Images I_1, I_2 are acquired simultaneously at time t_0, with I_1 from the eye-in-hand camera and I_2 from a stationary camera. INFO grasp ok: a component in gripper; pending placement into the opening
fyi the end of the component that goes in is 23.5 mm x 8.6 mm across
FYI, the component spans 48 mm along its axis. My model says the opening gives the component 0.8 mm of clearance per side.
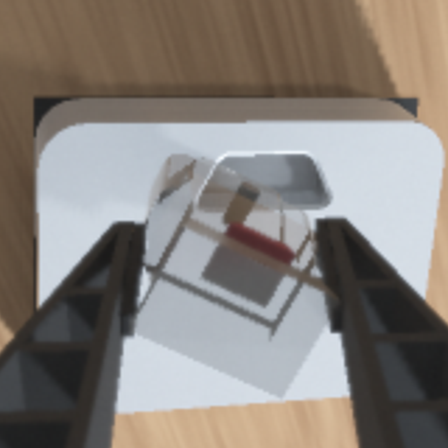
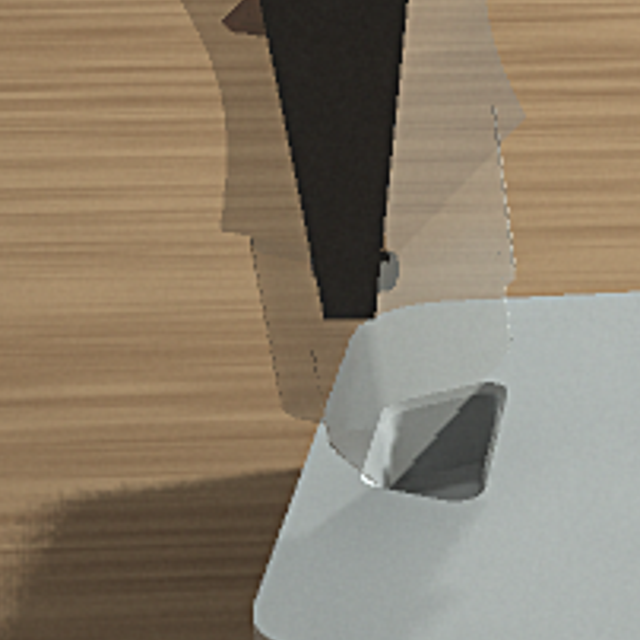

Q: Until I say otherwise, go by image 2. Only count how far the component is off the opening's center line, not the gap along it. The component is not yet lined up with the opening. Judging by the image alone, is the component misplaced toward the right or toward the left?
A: Toward the left

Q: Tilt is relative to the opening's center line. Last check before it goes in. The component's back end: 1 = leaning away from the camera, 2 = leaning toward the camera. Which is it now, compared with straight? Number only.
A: 2

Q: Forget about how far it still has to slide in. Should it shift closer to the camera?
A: No

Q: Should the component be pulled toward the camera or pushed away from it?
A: pushed

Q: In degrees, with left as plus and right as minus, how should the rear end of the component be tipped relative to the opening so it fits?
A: -3°

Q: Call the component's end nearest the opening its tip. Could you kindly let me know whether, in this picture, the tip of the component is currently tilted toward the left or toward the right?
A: The tip is tilted toward the right.

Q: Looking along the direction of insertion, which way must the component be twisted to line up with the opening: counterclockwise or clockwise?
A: counterclockwise
